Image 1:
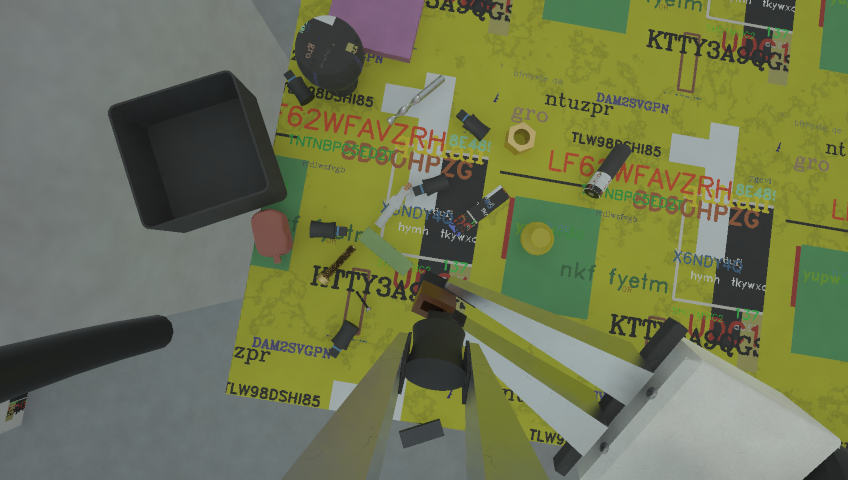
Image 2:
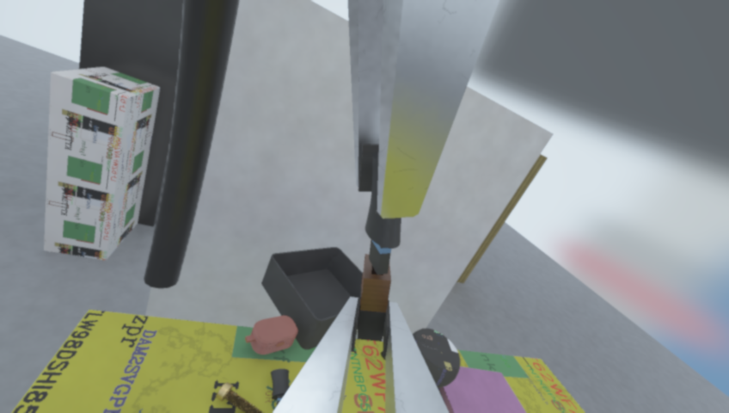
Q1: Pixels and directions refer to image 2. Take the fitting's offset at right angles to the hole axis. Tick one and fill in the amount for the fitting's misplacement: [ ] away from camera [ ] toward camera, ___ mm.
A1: Toward camera, 4 mm
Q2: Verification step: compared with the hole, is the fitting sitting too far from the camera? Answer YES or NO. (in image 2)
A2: NO
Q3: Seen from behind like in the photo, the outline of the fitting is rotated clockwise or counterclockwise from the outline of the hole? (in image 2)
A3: counterclockwise
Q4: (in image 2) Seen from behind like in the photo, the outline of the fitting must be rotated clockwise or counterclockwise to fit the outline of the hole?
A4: clockwise
